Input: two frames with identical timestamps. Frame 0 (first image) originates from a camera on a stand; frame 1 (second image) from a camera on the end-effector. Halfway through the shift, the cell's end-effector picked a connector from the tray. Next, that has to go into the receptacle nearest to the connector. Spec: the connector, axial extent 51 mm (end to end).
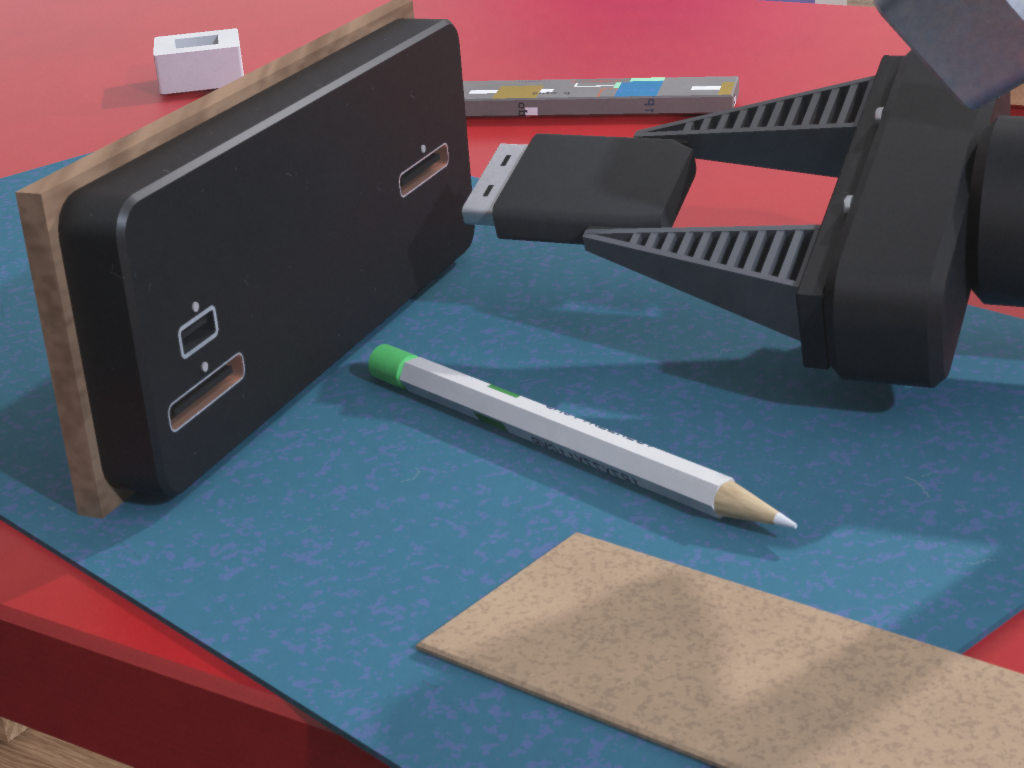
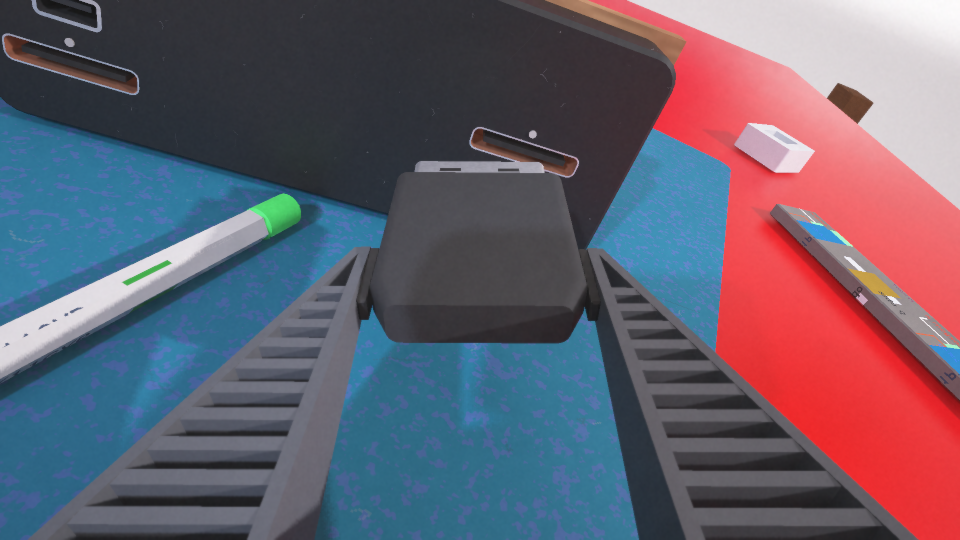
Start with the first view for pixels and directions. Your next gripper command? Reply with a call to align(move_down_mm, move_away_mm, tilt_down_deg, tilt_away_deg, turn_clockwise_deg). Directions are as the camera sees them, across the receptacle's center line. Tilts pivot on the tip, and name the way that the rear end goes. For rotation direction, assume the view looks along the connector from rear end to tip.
align(-2.6, 13.2, 0, 0, 18)
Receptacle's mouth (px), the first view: (424, 169)
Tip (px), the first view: (483, 183)
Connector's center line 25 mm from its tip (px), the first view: (577, 188)
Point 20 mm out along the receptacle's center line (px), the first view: (495, 173)
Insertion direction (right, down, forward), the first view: [-0.92, -0.10, 0.37]
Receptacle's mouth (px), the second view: (524, 152)
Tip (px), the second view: (479, 171)
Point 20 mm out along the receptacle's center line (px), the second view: (530, 189)
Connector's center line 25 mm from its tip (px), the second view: (479, 231)
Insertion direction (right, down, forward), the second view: [0.00, -0.59, 0.80]
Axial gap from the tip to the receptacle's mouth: 22.5 mm
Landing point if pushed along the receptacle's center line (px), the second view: (479, 131)
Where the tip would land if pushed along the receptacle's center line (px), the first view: (401, 178)
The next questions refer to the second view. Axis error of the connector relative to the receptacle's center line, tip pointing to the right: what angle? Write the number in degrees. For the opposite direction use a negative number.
0
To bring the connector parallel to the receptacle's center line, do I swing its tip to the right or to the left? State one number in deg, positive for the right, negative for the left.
0
